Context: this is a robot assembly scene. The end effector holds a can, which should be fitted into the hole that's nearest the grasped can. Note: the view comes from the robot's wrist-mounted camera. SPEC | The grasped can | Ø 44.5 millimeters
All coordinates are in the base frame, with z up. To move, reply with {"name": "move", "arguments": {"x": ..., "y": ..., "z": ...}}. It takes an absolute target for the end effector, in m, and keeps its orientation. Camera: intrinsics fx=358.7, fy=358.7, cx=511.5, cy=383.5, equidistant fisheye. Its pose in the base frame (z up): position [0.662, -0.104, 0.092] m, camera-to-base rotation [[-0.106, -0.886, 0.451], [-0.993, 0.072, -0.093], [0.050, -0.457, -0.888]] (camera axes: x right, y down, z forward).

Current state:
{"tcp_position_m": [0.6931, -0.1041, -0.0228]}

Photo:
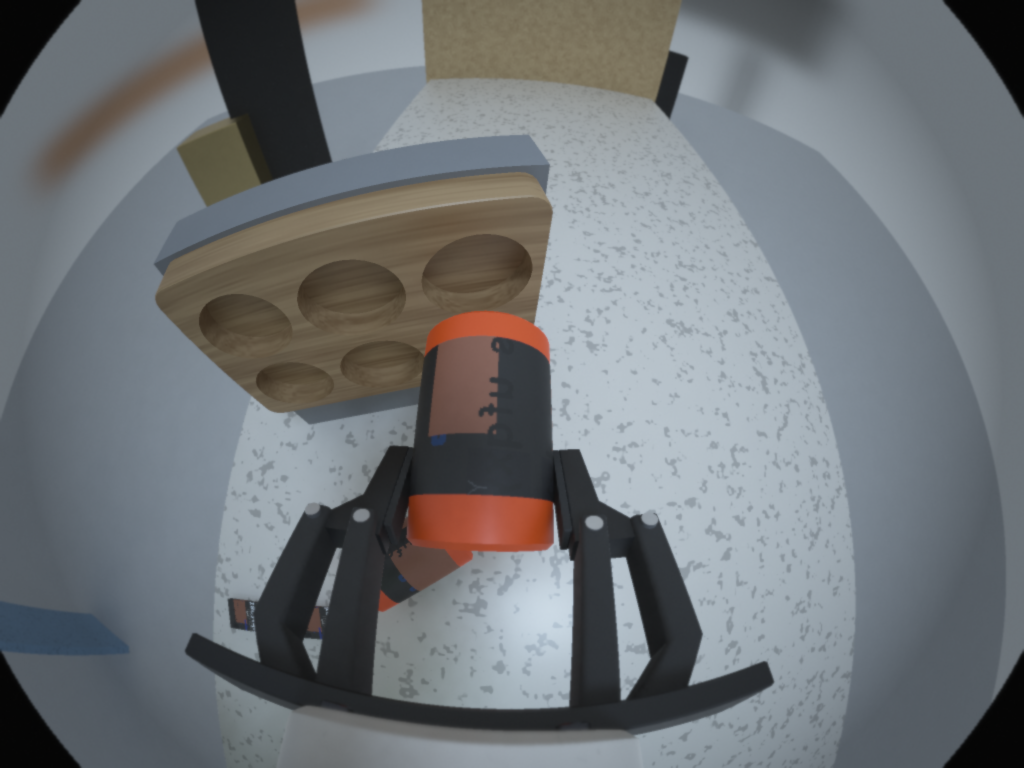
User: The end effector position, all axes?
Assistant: [0.6931, -0.1041, -0.0228]
